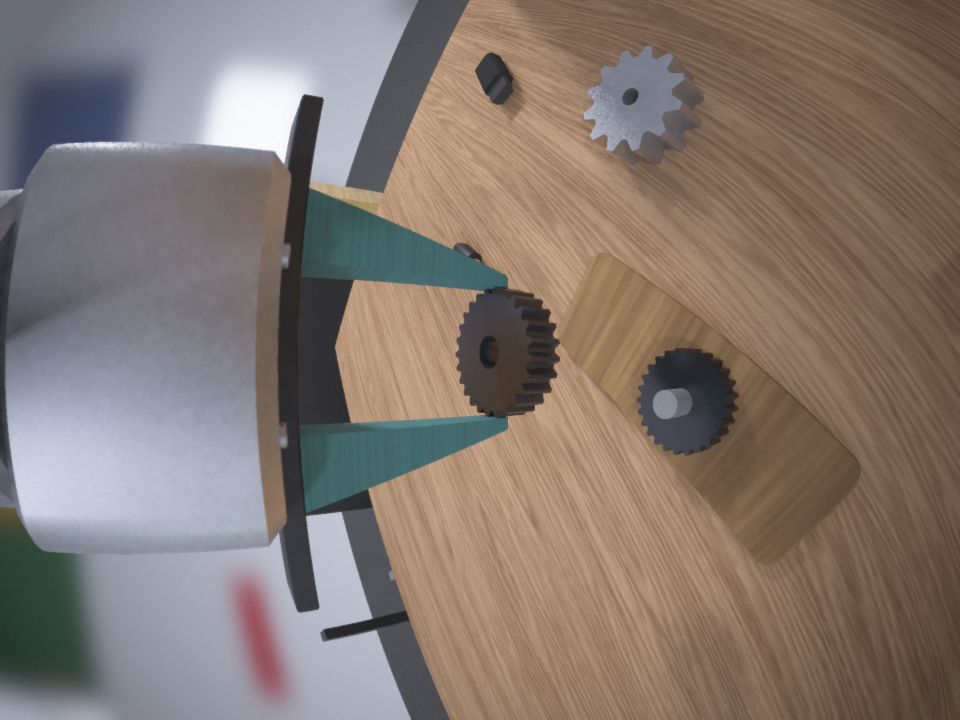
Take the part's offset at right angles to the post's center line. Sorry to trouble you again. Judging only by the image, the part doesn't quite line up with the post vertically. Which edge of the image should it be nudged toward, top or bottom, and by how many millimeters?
Bottom, 18.8 mm
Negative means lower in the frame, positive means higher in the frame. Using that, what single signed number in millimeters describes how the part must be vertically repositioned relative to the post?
-18.8 mm
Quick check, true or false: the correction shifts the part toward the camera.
True
